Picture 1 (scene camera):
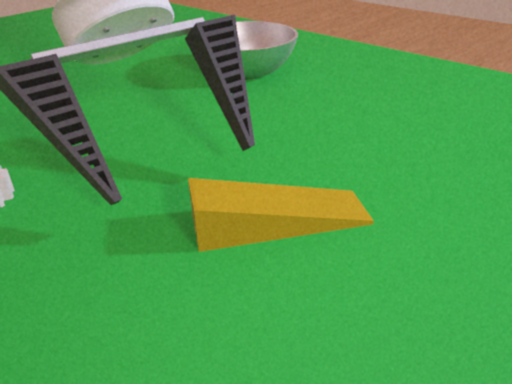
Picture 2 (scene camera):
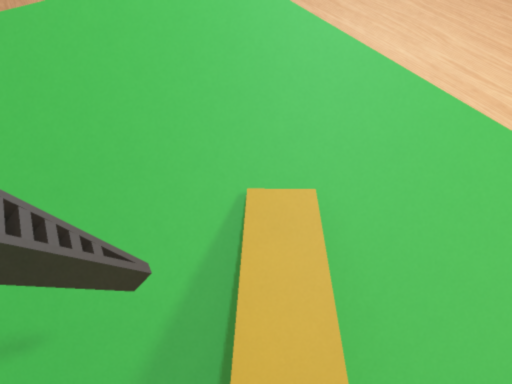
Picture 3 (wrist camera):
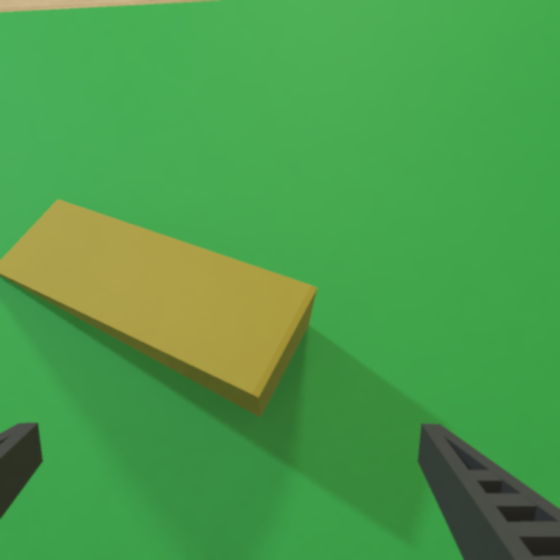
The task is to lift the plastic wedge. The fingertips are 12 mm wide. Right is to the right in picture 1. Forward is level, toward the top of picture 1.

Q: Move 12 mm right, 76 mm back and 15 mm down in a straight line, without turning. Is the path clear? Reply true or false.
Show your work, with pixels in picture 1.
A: Path of the gripper's tip: [188, 172] to [195, 264]
Height above the table: 28 mm to 13 mm
After 39 mm, a finger hits the plastic wedge at [253, 183].
Answer: false
